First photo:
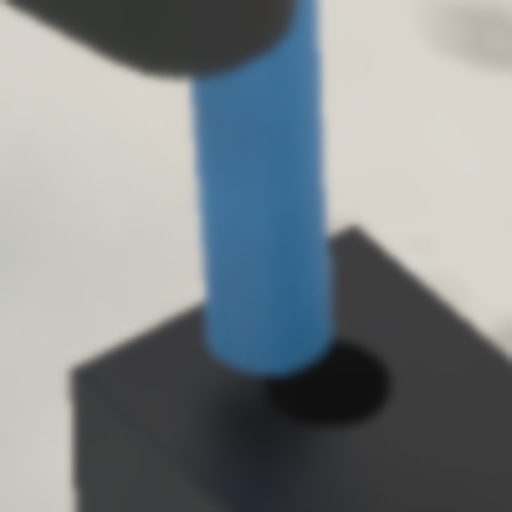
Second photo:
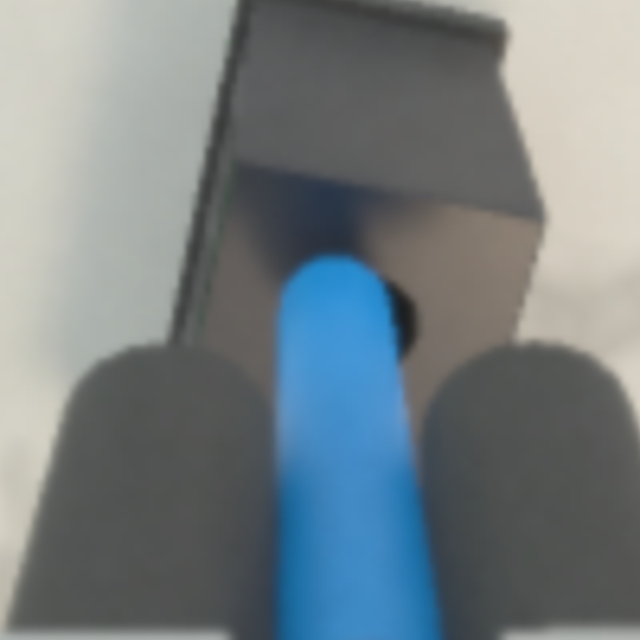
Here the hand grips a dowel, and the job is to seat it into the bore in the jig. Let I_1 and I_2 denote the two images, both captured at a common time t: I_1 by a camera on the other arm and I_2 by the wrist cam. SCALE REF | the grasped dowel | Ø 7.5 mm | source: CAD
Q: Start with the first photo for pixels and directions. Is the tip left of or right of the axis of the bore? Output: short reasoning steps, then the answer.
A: Tip at (269, 341), bore at (327, 382)
Gap along the axis ≈ 3.3 mm
Pushed straight in, it lands at (268, 380)
Its miss has a component of 59.4 px left
Scale that way ≈ 16.35 px/mm
Offset = 59.4 / 16.35 = 3.6 mm
Answer: Left
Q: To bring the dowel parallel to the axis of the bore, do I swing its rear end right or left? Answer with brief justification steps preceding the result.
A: Tip at (269, 341)
10 mm back along its center line: (262, 208)
If it were straight, that would be at (274, 216)
The difference has a component of 12.1 px left
At about 17.22 px/mm, that's 12.1 / 17.22 = 0.7 mm
Its rear end leans asin(0.7 / 10) = 4° that way, so its tip points right
Answer: Right
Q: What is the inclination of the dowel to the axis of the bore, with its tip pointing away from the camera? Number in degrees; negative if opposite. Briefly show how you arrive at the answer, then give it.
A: Tip at (269, 341)
10 mm back along its center line: (262, 208)
If it were straight, that would be at (274, 216)
The difference has a component of 8.2 px farther from the camera
At about 11.47 px/mm, that's 8.2 / 11.47 = 0.7 mm
Its rear end leans asin(0.7 / 10) = 4° that way, so its tip points closer to the camera
Answer: -4
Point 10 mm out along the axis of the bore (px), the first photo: (334, 261)
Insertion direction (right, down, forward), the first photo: [-0.05, 0.67, 0.74]
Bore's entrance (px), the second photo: (364, 324)
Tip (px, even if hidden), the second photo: (334, 307)
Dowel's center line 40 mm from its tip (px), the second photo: (352, 555)
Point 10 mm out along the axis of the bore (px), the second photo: (368, 386)
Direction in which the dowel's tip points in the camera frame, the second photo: [-0.02, -0.31, 0.95]
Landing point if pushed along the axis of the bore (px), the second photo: (333, 288)
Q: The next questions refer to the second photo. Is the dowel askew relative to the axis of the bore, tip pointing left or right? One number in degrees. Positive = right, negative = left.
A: -1
